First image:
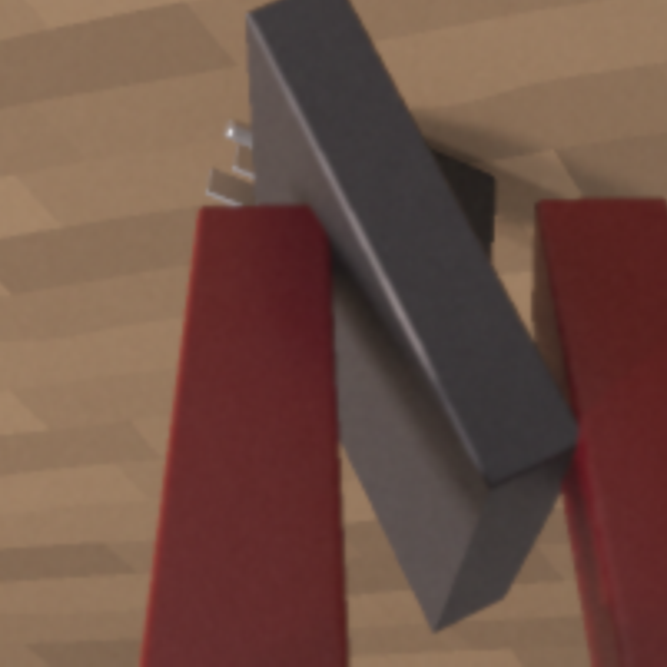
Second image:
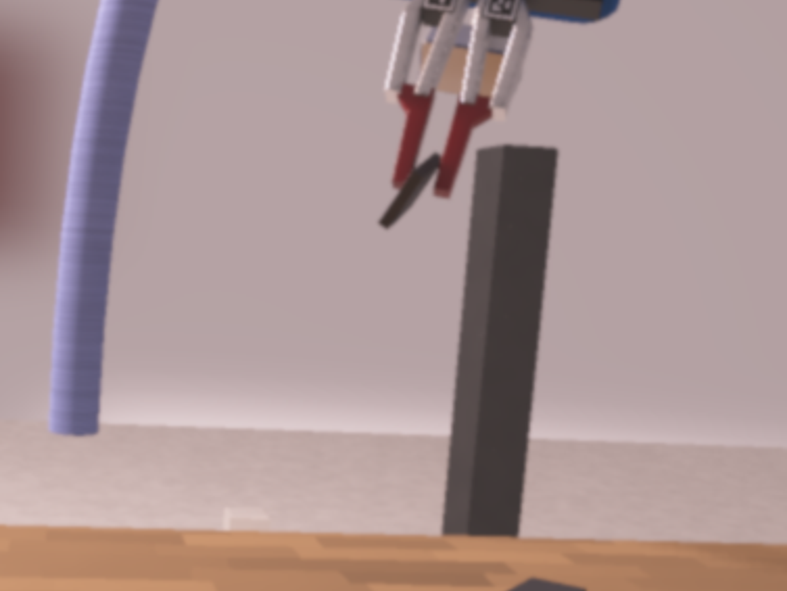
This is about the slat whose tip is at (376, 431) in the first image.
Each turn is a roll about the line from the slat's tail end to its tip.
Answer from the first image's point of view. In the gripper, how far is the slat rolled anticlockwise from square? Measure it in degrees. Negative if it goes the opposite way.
24
